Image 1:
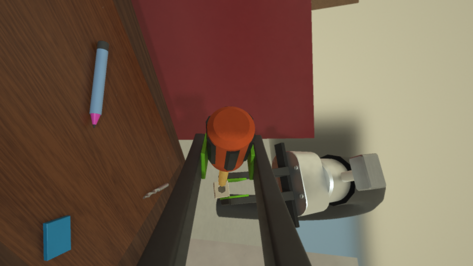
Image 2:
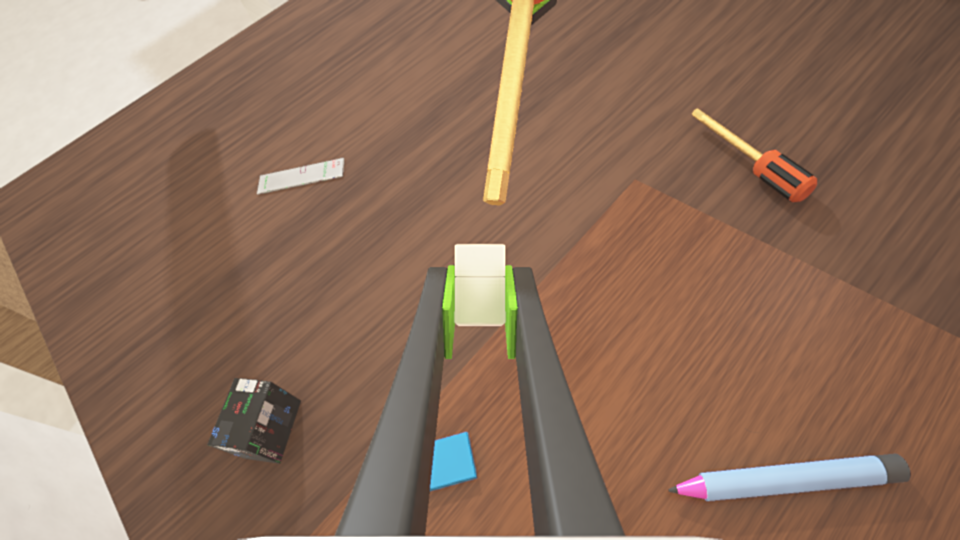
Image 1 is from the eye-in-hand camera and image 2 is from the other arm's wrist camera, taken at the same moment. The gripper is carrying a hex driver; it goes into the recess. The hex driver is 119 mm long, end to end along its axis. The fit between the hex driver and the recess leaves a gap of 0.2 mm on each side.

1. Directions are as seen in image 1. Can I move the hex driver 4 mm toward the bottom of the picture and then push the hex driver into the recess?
Not yet. Tilt the hex driver's back end 8° toward the bottom of the picture, pivoting on its leading end. Turn it 9° anticlockwise, as seen from its back end. Then make that move, and slide it straight in.
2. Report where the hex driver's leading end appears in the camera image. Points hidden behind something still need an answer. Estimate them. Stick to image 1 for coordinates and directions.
[222, 182]
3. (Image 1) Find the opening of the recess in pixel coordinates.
[221, 189]
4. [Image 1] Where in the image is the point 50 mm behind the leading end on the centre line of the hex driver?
[224, 166]
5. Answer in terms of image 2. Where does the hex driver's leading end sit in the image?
[494, 202]
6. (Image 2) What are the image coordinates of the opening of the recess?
[479, 248]
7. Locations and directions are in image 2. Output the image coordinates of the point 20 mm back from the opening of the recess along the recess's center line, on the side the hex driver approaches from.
[479, 186]
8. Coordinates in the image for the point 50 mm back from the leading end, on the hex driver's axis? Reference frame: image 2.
[515, 57]
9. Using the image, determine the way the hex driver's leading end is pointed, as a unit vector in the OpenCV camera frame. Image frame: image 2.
[-0.14, 0.98, -0.14]
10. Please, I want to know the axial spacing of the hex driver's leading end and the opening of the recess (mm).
15 mm
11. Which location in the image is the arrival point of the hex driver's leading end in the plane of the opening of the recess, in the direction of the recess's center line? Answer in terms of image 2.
[494, 248]
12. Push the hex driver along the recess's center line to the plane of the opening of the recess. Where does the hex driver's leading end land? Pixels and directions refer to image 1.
[221, 184]
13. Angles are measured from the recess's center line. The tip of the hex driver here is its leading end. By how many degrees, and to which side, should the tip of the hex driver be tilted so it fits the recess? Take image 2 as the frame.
8° to the right
